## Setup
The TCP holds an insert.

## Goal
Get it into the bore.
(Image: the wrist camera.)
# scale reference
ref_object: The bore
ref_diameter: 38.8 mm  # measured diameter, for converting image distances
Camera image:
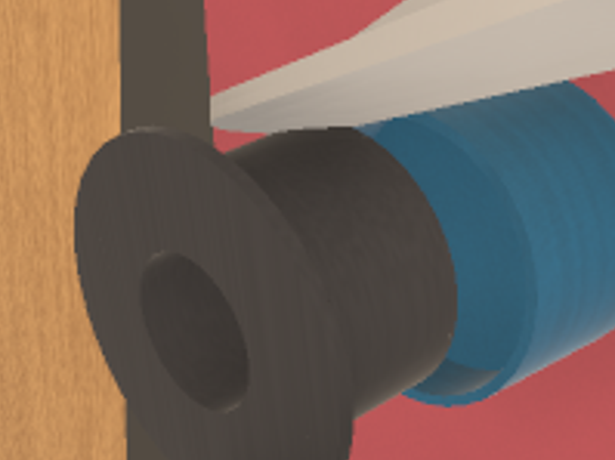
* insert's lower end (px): [346, 257]
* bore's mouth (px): [406, 260]
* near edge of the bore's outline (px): [510, 218]
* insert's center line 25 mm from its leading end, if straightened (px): [195, 319]

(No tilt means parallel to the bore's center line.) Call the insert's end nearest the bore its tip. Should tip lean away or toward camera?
away

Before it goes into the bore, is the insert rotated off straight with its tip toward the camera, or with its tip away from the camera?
It's rotated with its tip toward the camera.

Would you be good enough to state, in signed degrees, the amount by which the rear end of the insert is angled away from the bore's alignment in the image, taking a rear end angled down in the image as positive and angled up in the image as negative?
+3°

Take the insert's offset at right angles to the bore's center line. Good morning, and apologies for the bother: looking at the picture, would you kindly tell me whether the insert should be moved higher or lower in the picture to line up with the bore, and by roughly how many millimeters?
Lower, by 3.3 mm

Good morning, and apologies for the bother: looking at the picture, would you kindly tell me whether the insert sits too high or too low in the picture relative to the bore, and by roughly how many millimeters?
Too high, by 3.3 mm
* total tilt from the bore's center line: 4 deg
